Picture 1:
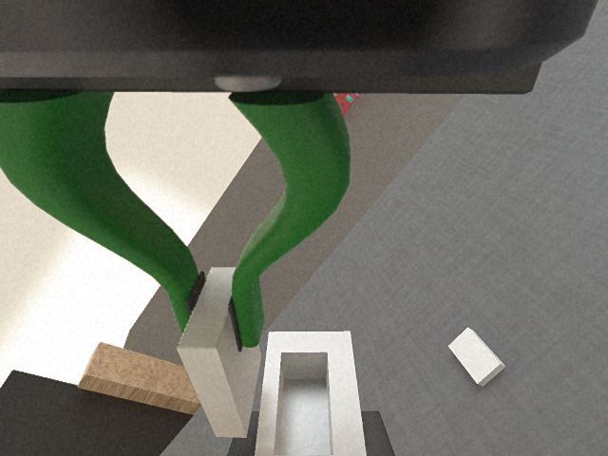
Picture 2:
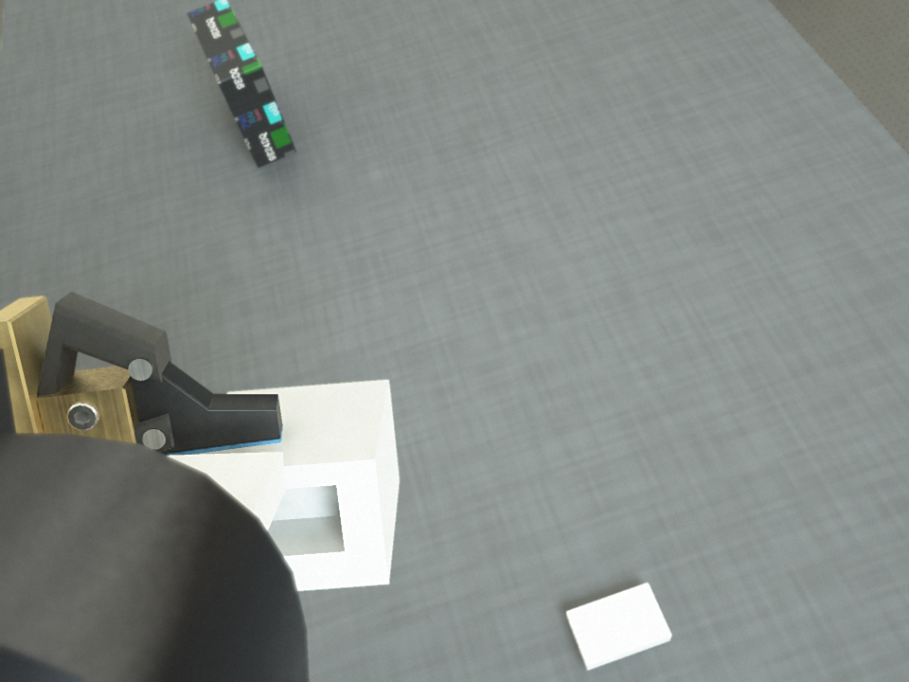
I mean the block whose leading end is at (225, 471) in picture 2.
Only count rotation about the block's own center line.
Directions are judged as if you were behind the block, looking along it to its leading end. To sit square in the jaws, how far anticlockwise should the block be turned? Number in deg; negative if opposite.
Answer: -2

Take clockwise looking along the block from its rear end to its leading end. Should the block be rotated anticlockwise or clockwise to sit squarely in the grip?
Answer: clockwise

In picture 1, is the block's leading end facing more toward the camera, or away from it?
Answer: away

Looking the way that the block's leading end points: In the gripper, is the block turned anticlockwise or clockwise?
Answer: anticlockwise
